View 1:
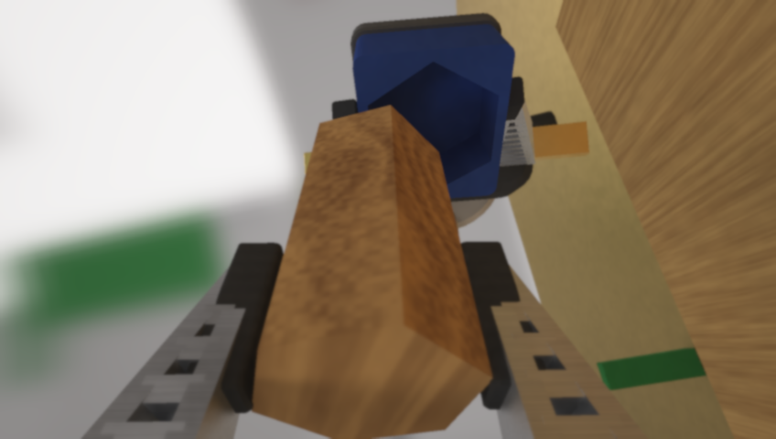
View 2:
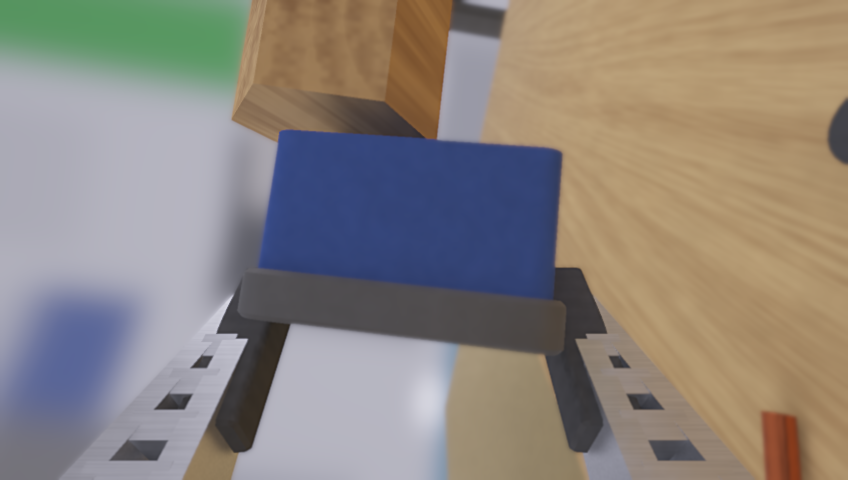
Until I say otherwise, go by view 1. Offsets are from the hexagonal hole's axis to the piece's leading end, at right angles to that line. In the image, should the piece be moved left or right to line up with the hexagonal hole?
Right
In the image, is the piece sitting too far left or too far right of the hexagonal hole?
Left
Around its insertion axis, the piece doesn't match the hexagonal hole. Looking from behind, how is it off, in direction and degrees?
Clockwise by 20°
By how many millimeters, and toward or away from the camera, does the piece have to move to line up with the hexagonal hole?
4.2 mm toward the camera.
